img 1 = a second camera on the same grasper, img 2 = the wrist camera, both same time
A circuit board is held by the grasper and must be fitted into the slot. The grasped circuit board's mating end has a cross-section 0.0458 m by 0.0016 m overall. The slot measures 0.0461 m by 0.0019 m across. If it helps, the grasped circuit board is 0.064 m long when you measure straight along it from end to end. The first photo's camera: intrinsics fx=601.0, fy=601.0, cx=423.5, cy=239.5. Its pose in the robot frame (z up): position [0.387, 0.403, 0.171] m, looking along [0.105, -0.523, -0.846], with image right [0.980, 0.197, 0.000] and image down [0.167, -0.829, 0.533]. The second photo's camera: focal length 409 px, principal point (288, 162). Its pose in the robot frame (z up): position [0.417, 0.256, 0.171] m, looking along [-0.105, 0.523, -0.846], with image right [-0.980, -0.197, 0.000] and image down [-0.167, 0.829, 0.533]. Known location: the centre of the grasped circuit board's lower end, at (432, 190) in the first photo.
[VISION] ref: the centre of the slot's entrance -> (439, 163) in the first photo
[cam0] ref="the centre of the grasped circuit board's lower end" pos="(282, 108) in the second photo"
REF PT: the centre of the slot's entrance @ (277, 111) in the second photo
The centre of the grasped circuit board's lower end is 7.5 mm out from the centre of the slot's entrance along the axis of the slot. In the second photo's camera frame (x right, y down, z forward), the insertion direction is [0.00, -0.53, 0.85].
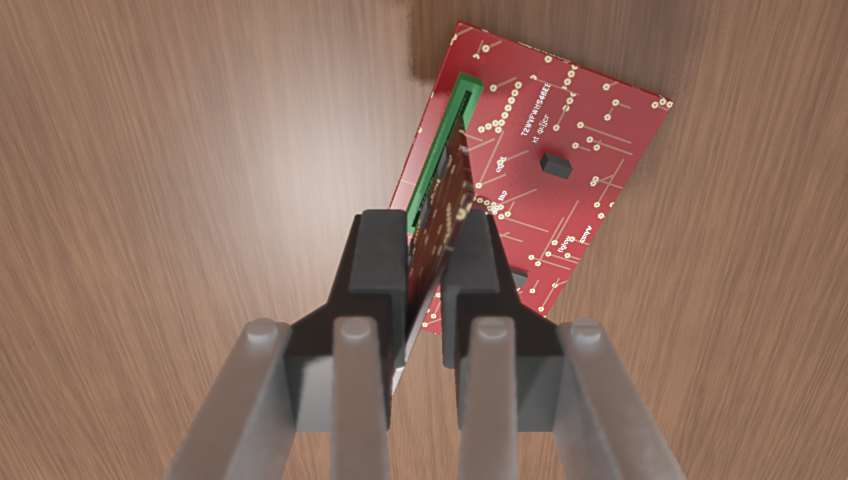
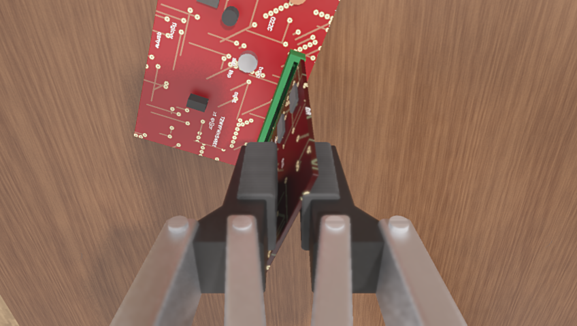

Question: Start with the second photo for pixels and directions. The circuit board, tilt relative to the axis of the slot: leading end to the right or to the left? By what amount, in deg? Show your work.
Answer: Leading end at (282, 108)
50 mm back along its center line: (285, 195)
If it were straight, that would be at (280, 177)
The difference has a component of 5.5 px to the right
At about 3.23 px/mm, that's 5.5 / 3.23 = 1.7 mm
Its tail end leans asin(1.7 / 50) = 2° that way, so its leading end points to the left
=> left, 2°

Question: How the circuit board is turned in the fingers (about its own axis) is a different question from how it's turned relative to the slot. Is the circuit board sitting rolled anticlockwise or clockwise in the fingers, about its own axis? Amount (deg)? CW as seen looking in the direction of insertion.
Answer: clockwise, 19°

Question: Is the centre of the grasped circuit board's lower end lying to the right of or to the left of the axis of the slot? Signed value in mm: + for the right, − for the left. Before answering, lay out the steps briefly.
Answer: Leading end at (282, 108), slot at (277, 111)
Gap along the axis ≈ 7.5 mm
Pushed straight in, it lands at (283, 100)
Its miss has a component of 4.9 px to the right
Scale that way ≈ 2.35 px/mm
Offset = 4.9 / 2.35 = 2.1 mm
=> 2.1

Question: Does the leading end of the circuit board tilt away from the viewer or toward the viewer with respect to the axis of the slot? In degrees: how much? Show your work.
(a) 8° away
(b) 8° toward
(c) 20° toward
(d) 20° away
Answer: Leading end at (282, 108)
50 mm back along its center line: (285, 195)
If it were straight, that would be at (280, 177)
The difference has a component of 19.1 px away from the viewer
At about 2.63 px/mm, that's 19.1 / 2.63 = 7.3 mm
Its tail end leans asin(7.3 / 50) = 8° that way, so its leading end points toward the viewer
=> b

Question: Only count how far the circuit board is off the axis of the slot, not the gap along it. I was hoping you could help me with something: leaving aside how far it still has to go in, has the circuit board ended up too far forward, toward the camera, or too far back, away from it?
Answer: forward

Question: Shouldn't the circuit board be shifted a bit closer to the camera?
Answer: No

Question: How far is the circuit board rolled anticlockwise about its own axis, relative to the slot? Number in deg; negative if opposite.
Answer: 0

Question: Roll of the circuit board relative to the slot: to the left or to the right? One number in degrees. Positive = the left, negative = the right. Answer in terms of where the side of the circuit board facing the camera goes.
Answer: 0

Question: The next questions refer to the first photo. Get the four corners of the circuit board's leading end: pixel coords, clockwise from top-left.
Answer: (457, 115), (462, 117), (409, 258), (404, 256)

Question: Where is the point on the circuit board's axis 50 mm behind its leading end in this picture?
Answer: (428, 268)

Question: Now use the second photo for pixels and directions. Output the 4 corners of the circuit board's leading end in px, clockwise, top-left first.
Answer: (300, 59), (304, 60), (268, 149), (264, 148)

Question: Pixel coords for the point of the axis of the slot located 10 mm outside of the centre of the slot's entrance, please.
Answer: (277, 121)

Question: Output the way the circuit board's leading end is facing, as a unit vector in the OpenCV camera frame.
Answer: [-0.03, -0.65, 0.76]

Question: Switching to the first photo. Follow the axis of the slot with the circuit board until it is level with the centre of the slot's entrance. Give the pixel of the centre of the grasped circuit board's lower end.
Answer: (431, 178)

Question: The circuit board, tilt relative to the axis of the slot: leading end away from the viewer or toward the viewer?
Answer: away

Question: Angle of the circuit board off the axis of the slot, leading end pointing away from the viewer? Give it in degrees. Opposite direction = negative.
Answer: 9

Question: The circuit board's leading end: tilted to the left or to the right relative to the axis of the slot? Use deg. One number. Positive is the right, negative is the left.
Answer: 1

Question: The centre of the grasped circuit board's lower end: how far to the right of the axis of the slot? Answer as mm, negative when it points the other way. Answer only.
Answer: -2.5

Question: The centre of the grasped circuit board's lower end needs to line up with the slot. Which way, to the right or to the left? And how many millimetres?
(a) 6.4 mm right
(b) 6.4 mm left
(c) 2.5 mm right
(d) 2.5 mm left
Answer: c
